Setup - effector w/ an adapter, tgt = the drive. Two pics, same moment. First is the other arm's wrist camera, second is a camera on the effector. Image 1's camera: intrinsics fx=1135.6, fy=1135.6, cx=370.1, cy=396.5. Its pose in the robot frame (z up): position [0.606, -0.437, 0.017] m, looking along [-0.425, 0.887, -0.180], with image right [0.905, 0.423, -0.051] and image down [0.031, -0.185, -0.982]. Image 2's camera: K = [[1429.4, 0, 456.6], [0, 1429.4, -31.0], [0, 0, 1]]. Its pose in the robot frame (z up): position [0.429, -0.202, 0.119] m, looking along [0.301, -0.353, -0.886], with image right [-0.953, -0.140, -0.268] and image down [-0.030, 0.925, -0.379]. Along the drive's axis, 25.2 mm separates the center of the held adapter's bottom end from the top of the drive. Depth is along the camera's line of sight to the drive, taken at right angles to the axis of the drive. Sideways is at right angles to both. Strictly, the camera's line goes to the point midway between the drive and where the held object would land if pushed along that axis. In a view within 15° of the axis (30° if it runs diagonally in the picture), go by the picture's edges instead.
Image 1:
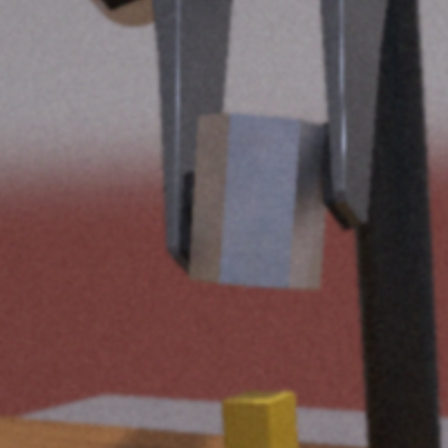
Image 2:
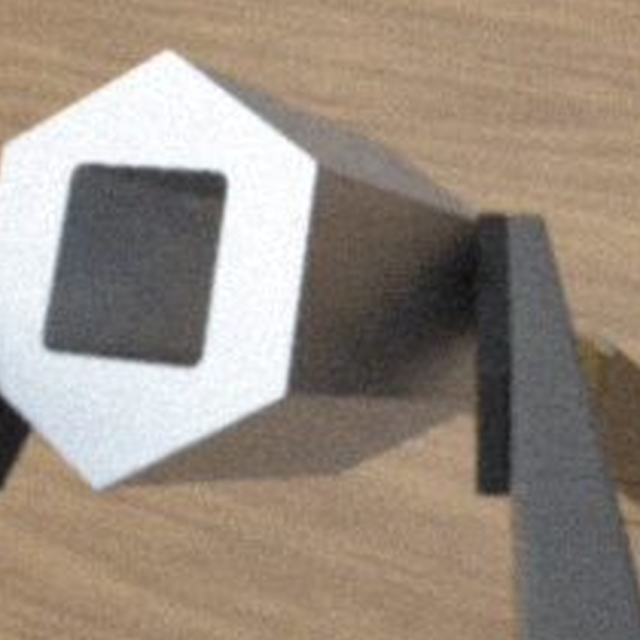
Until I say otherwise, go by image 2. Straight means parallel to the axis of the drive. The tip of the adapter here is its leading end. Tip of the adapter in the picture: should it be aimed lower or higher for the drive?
lower

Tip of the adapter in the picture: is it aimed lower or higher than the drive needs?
higher

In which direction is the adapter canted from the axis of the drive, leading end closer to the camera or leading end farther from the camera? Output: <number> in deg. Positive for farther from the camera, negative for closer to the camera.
-3

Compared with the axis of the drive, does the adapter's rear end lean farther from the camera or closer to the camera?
farther
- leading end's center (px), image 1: [254, 284]
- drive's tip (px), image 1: [258, 396]
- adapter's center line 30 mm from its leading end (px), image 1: [263, 148]
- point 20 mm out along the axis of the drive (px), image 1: [252, 308]
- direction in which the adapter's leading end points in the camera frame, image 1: [-0.08, 0.99, 0.13]
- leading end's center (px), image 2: [362, 303]
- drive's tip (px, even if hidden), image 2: [443, 327]
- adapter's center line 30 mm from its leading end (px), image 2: [180, 269]
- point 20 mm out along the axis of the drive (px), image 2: [383, 293]
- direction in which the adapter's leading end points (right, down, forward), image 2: [0.37, 0.28, 0.88]
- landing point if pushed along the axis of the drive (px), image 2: [440, 344]
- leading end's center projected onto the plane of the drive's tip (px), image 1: [262, 395]

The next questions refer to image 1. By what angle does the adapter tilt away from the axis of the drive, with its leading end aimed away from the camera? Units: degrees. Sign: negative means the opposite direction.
-2

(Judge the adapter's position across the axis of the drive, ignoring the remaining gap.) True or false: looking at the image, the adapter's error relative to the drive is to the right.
True
